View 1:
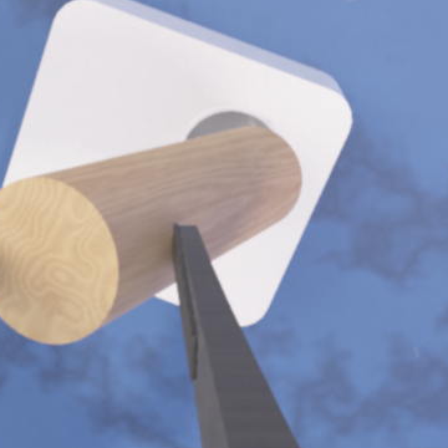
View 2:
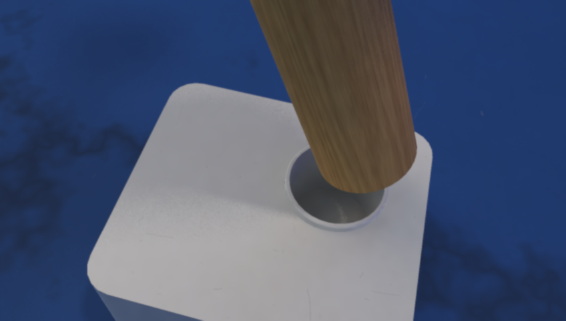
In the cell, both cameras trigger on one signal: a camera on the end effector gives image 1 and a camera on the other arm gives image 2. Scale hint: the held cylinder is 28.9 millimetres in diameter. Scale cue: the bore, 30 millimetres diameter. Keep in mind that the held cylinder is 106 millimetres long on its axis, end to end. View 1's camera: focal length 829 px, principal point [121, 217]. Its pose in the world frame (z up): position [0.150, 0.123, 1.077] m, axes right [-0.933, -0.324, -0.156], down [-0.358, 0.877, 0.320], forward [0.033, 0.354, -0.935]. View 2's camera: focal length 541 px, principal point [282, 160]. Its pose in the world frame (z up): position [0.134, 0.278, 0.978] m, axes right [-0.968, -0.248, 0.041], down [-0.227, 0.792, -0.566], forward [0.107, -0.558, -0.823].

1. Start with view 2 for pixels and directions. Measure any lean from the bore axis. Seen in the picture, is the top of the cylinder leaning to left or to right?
left
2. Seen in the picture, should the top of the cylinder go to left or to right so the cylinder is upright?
right
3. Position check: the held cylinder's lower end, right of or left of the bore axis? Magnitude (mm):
Right, 6 mm
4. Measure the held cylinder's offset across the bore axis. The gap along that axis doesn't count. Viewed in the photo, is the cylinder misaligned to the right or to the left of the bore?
Right
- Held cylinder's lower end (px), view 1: [251, 177]
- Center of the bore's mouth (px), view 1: [230, 160]
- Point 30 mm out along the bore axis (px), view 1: [226, 189]
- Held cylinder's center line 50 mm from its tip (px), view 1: [178, 207]
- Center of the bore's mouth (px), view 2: [337, 181]
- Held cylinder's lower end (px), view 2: [366, 152]
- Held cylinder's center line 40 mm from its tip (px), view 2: [335, 45]
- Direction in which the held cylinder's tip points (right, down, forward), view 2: [0.30, 0.61, 0.73]
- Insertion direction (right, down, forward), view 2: [-0.04, 0.57, 0.82]
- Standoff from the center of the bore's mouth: 16 mm
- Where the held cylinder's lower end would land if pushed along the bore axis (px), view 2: [357, 181]
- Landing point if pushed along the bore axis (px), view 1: [252, 163]
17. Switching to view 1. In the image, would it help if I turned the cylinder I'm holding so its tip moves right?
No
